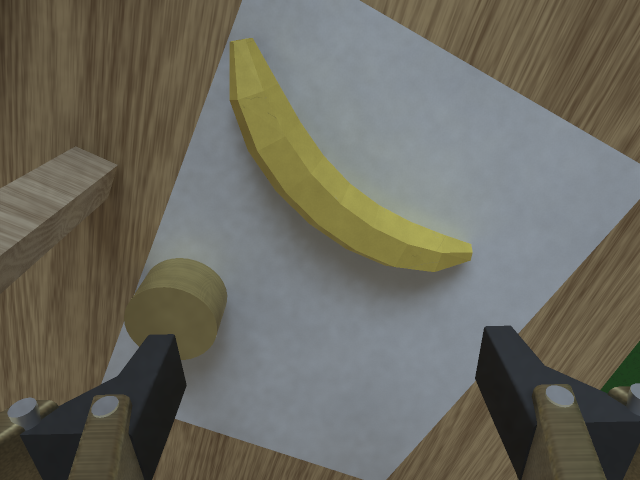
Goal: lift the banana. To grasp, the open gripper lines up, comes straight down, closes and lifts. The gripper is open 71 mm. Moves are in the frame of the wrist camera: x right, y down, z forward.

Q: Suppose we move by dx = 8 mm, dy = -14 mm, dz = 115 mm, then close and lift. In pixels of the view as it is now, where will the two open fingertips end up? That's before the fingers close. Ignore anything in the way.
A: (270, 270) and (412, 266)

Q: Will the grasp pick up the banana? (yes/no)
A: no

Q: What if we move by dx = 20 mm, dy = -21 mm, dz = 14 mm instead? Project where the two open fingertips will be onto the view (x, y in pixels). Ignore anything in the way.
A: (271, 269) and (534, 262)

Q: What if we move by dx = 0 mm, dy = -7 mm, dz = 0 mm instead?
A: (181, 332) and (479, 325)
